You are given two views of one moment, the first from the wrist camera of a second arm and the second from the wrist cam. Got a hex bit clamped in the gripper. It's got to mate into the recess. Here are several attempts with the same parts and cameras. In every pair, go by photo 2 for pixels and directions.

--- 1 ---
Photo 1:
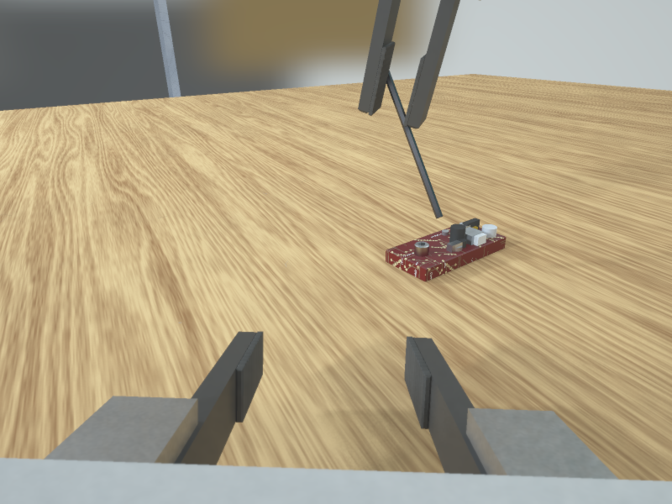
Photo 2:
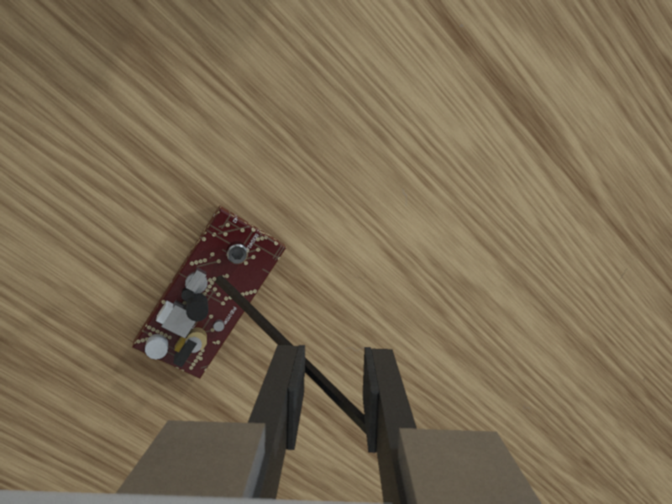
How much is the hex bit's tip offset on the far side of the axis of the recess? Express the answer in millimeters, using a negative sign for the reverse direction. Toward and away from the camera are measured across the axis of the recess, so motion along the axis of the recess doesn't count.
3.2
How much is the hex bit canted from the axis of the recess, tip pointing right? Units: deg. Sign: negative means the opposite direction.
-23.4
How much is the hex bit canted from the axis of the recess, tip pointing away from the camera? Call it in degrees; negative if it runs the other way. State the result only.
-20.5
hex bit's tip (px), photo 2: [219, 279]

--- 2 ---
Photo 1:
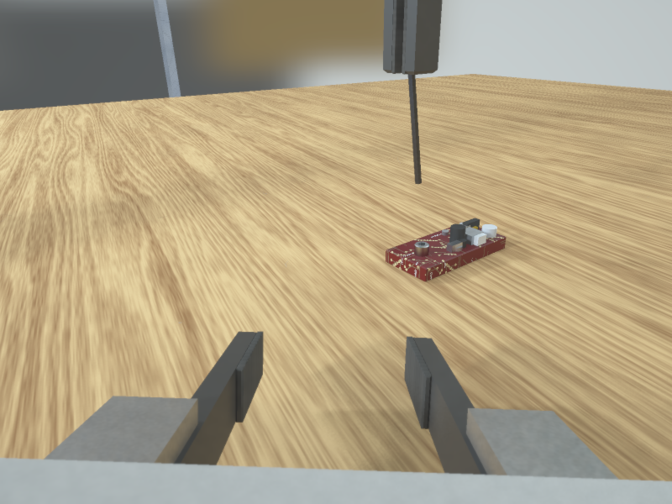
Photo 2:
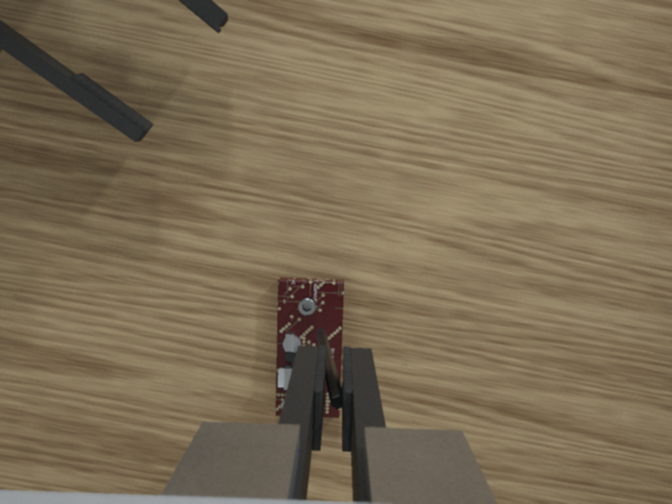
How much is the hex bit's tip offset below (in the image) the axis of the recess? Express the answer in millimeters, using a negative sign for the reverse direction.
2.6
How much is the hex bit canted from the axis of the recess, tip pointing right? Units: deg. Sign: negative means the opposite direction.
-4.9
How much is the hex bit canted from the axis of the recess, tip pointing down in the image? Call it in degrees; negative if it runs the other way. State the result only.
3.7
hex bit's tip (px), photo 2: [320, 332]

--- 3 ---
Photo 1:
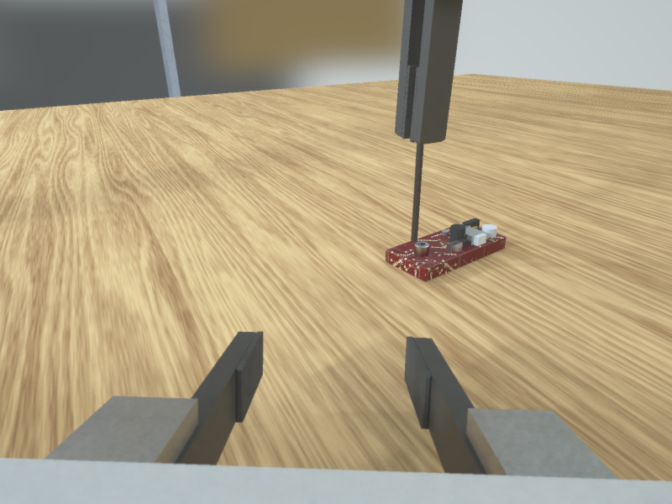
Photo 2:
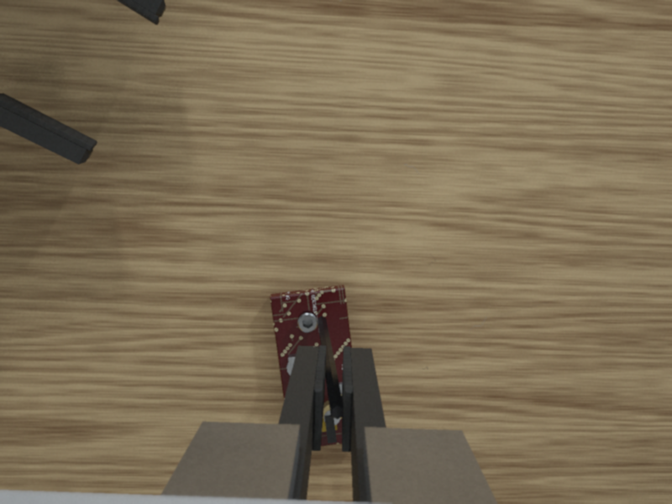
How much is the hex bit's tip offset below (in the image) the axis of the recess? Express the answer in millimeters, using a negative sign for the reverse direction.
-1.0
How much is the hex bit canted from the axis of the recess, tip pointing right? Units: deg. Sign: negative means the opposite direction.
-0.9
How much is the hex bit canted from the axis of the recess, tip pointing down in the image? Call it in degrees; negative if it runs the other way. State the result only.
-1.8
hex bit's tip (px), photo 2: [321, 320]
